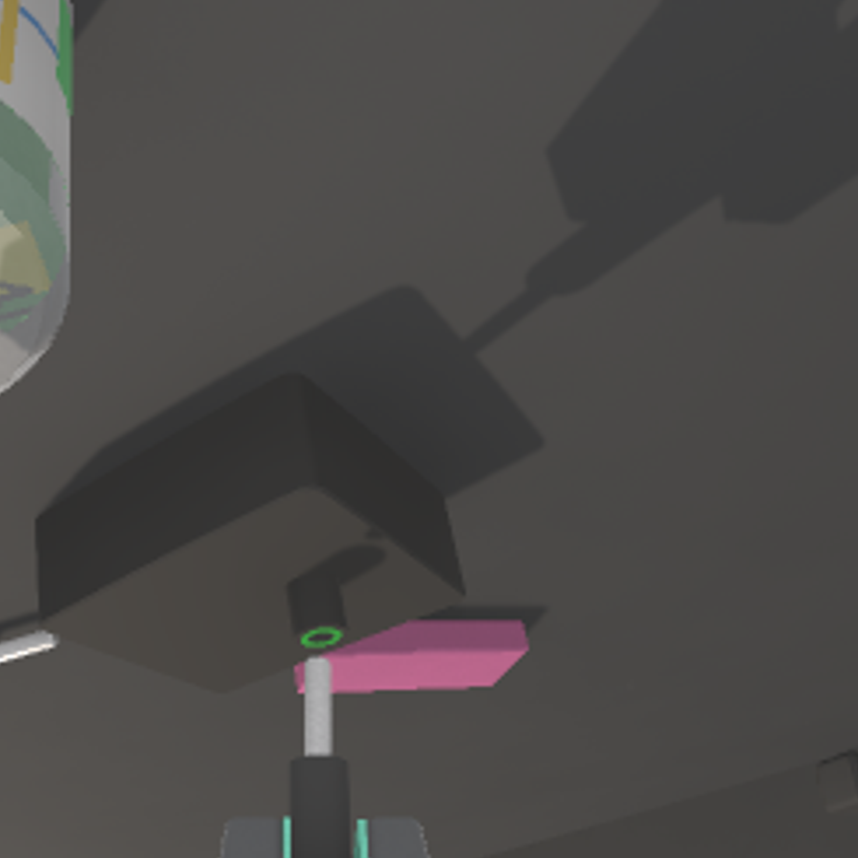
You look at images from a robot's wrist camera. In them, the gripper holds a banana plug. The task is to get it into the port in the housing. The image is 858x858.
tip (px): [317, 660]
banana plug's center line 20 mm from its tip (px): [318, 778]

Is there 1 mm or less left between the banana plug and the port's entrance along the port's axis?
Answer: no
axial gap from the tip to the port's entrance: 5 mm
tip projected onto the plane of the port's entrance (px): [312, 631]
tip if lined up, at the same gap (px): [325, 665]

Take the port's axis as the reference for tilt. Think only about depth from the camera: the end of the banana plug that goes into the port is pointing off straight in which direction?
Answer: Away from the camera

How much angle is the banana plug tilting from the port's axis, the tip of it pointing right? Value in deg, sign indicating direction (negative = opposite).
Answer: +7

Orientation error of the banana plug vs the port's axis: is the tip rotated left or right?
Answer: right

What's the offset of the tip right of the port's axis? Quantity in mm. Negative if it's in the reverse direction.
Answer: -1

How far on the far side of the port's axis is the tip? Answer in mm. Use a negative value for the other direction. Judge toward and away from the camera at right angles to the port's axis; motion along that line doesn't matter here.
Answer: -3
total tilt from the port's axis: 9°
